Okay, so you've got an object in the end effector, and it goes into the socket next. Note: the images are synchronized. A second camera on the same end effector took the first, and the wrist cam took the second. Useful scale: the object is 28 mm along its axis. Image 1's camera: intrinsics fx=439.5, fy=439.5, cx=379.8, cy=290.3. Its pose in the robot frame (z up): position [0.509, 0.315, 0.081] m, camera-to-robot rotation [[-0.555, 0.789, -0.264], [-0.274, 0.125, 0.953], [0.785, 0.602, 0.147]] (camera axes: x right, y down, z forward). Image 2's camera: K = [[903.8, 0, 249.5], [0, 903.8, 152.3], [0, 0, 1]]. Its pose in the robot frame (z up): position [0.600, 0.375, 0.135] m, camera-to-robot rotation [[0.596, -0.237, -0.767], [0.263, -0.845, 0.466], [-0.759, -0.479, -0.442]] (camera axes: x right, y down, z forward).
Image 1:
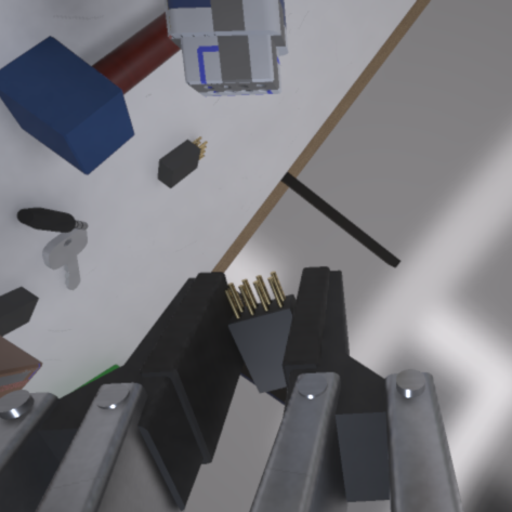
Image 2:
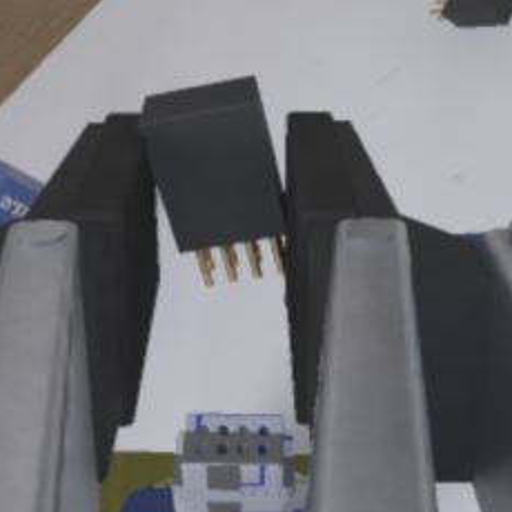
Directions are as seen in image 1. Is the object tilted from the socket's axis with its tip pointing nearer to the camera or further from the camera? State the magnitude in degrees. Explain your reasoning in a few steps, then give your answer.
If it were straight, the object would be seen about 98° from end-on
It's seen about 107° from end-on
Its back end leans 107 - 98 = 9° further from the camera, so its tip points nearer to the camera
=> nearer, 9 degrees
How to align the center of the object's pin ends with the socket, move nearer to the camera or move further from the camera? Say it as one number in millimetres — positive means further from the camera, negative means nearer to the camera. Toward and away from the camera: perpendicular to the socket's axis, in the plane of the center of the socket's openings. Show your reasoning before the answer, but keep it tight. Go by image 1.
Image 1: tip at (249, 280), socket at (236, 89)
Image 2: tip at (246, 269), socket at (233, 439)
Let g be the gap along the axis, d the offset away from image 1's camera, and s the offset to the right in image 1
s ≈ -1.3 mm
In image 1 it looks 40.3 mm out along the axis: 0.97 g + 0.25 d = 40.3
In image 2 it looks 22.9 mm out along the axis: 0.48 g + 0.84 d + 0.27 s = 22.9
Solving: g = 40.4 mm, d = 4.6 mm
=> -4.6
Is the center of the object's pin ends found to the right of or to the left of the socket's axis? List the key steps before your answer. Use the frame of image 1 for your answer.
Tip at (249, 280), socket at (236, 89)
Gap along the axis ≈ 40.4 mm
Pushed straight in, it lands at (230, 95)
Its miss has a component of 6.3 px to the left
Scale that way ≈ 4.99 px/mm
Offset = 6.3 / 4.99 = 1.3 mm
=> left
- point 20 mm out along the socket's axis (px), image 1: (246, 189)
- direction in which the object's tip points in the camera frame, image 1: [-0.26, -0.88, -0.40]
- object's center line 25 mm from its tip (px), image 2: (202, 118)
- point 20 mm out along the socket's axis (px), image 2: (231, 374)
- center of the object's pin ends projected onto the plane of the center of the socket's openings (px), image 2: (248, 416)
